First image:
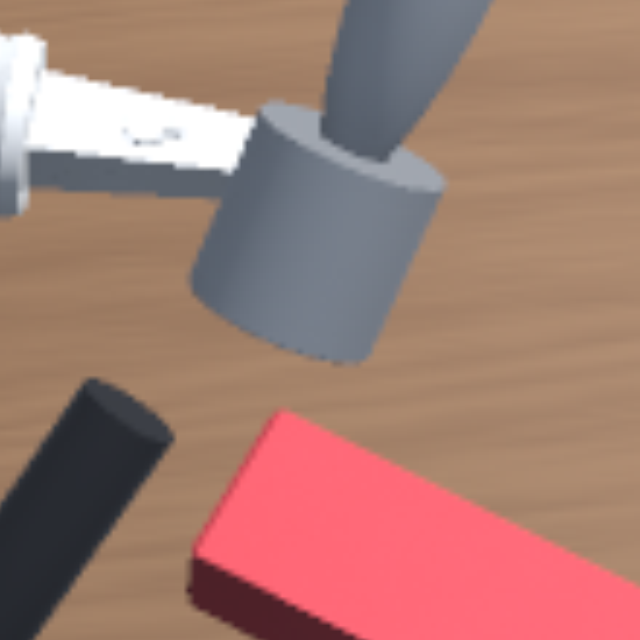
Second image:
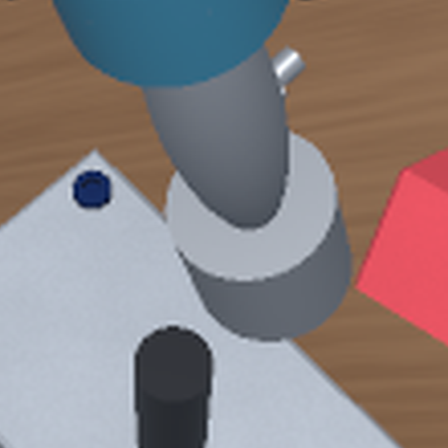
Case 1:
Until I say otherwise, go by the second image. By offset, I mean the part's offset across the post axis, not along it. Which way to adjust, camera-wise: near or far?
Near.

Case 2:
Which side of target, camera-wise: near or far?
Far.

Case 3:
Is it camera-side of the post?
No.

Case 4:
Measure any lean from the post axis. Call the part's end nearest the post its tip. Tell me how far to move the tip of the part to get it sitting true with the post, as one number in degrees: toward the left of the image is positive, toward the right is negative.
12°

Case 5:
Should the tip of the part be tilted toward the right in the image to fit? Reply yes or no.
no

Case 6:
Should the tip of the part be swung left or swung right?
It should be swung left.

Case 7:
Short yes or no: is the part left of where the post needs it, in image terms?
No

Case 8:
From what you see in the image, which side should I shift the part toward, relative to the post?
The left

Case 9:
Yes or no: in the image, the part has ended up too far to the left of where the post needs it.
No
